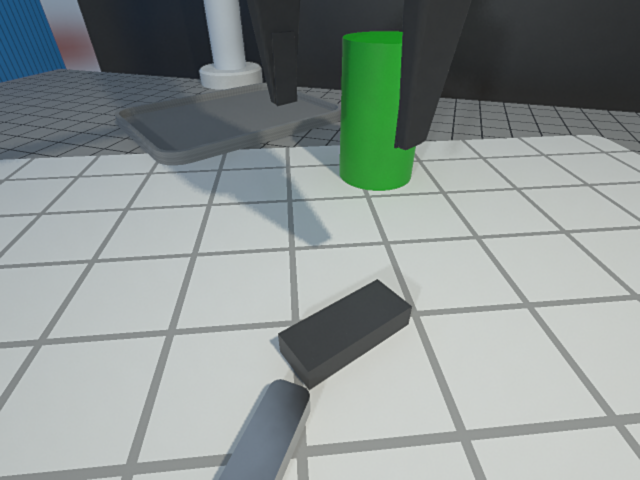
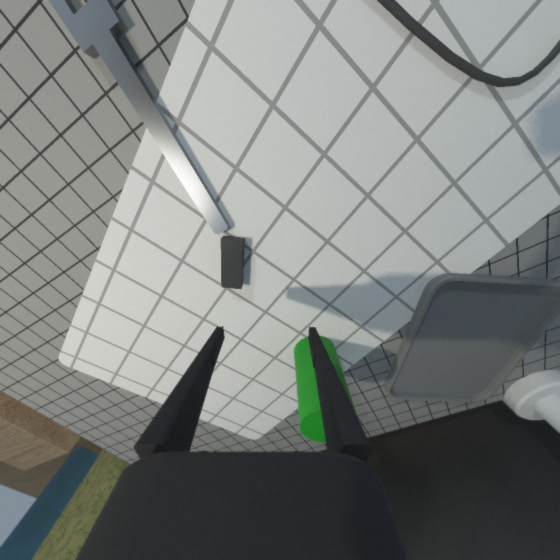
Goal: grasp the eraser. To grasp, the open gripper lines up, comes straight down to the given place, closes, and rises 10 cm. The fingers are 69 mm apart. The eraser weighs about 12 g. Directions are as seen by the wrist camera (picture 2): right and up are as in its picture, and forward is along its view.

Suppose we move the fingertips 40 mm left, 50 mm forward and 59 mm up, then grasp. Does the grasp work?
Yes

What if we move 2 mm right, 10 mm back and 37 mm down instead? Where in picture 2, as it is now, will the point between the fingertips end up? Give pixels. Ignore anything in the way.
(268, 382)

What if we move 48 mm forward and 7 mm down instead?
(269, 327)
